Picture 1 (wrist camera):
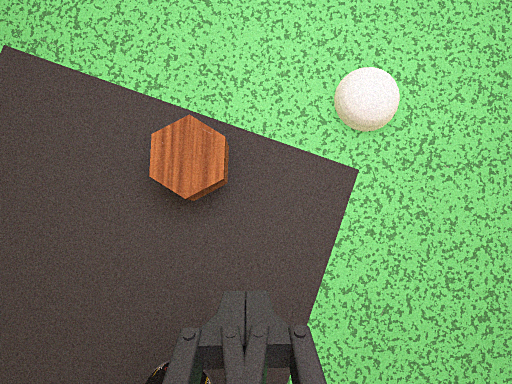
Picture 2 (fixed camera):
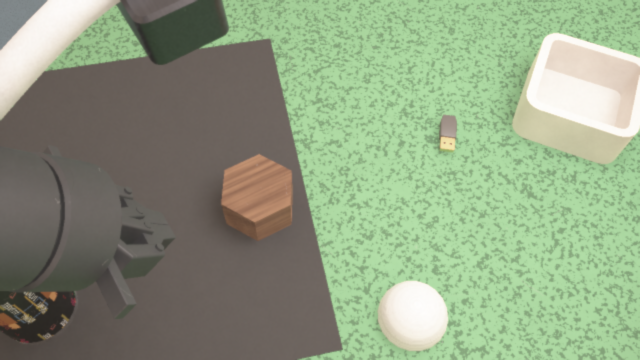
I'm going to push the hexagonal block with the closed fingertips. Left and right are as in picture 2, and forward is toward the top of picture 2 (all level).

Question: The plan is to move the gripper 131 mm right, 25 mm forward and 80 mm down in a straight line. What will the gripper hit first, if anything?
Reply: Nothing
